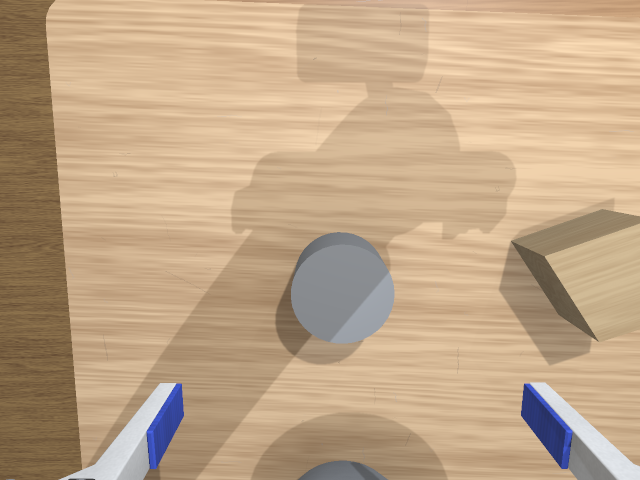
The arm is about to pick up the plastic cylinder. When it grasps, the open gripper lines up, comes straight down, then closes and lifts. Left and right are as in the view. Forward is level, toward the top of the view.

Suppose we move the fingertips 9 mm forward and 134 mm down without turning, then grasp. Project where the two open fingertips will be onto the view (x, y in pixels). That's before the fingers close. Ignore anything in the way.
(250, 265) and (424, 264)

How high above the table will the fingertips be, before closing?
27 mm

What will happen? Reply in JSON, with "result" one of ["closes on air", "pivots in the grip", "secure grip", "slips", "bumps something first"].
{"result": "secure grip"}

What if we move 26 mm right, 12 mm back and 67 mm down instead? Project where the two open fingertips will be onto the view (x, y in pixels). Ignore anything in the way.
(283, 342) and (509, 342)

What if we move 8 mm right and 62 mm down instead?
(242, 323) and (476, 323)
